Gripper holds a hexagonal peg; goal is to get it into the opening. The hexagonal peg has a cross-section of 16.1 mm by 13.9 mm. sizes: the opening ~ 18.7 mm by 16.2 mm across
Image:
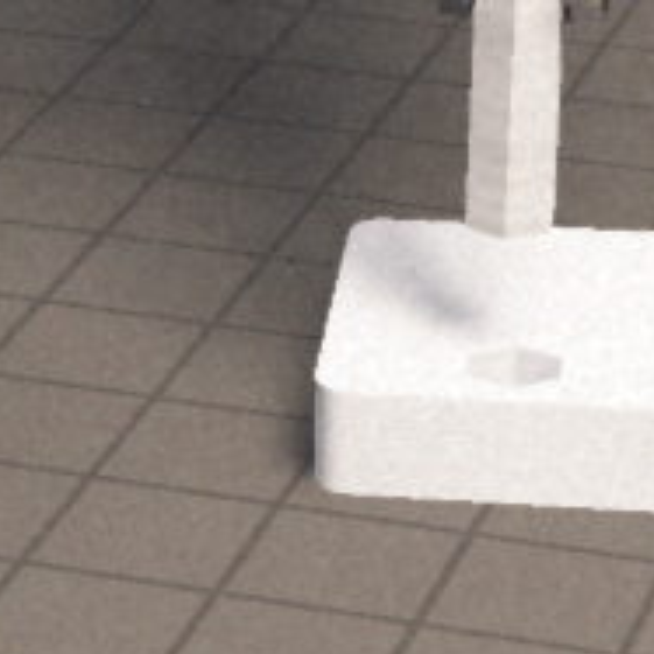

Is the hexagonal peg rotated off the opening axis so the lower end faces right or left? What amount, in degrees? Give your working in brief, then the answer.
Lower end at [509, 220]
30 mm back along its center line: [517, 49]
If it were straight, that would be at [518, 46]
The difference has a component of 0.0 px right
At about 6.14 px/mm, that's 0.0 / 6.14 = 0.0 mm
Its top leans asin(0.0 / 30) = 0° that way
So: 0 degrees

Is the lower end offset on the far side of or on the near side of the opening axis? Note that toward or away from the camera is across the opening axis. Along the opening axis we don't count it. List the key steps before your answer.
Lower end at [509, 220], opening at [513, 364]
Gap along the axis ≈ 24.5 mm
Pushed straight in, it lands at [502, 356]
Its miss has a component of 7.6 px to the far side
Scale that way ≈ 2.42 px/mm
Offset = 7.6 / 2.42 = 3.1 mm
So: far side

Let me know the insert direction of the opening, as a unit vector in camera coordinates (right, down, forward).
[-0.01, 0.83, 0.56]

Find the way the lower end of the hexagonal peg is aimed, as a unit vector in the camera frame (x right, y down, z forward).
[-0.01, 0.80, 0.60]

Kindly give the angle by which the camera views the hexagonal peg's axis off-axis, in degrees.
65 degrees

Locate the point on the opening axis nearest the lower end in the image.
[519, 227]
